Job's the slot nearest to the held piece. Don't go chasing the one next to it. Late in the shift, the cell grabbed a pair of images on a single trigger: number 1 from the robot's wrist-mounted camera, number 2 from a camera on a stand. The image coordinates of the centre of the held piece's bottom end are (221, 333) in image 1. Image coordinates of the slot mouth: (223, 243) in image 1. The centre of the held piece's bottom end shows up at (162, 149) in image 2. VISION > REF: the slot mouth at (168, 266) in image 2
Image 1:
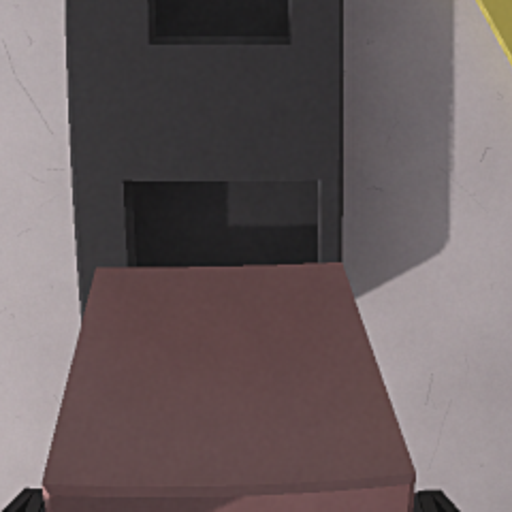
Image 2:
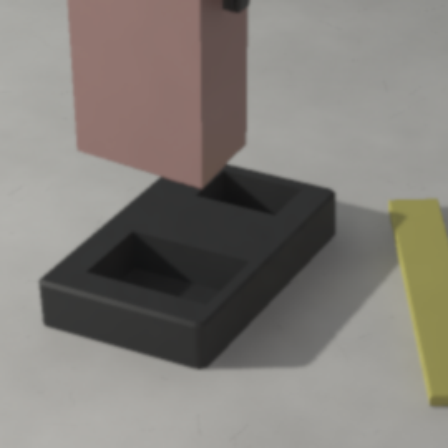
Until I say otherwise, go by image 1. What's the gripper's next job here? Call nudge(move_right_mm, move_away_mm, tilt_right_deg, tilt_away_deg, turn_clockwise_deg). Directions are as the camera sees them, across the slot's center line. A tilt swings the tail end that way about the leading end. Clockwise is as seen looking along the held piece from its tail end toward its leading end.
nudge(-1.6, -1.9, -4, -3, 0)
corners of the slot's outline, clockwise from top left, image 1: (123, 180), (321, 180), (320, 300), (129, 300)
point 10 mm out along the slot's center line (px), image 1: (221, 258)
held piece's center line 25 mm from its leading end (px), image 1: (224, 404)
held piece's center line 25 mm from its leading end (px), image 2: (160, 80)
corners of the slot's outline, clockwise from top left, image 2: (85, 272), (132, 231), (250, 261), (206, 304)
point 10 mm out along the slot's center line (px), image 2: (166, 241)
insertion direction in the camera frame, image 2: [-0.01, 0.78, 0.62]
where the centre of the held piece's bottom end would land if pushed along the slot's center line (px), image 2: (168, 270)
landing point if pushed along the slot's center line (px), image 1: (228, 251)
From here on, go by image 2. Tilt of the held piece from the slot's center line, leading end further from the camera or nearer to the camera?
further
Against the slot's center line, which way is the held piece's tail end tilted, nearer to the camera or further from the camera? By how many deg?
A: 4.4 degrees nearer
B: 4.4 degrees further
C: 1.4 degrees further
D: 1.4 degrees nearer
A
